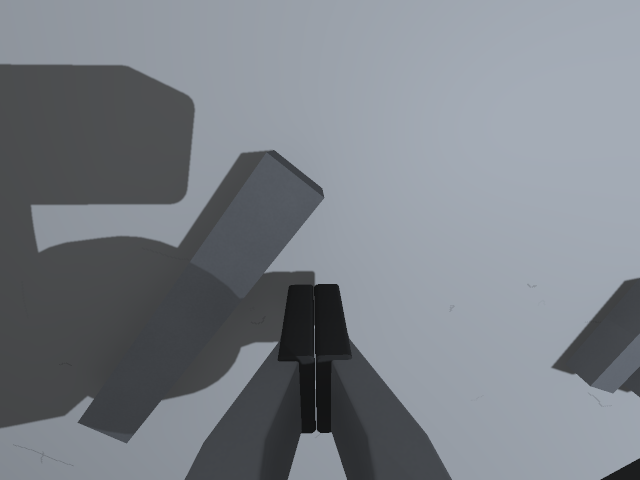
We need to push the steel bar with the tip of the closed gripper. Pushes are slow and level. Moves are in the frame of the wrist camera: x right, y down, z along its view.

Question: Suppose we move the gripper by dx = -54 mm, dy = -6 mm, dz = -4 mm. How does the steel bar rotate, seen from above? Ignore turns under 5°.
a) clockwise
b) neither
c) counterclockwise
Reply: c
